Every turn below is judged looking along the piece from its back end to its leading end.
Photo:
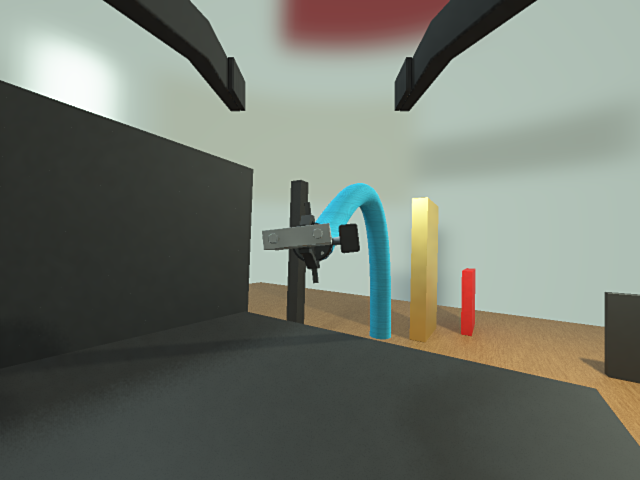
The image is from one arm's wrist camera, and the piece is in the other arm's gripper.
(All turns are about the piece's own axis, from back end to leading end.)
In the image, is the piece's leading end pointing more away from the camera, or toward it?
Toward
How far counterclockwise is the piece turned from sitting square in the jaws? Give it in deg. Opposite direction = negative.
0
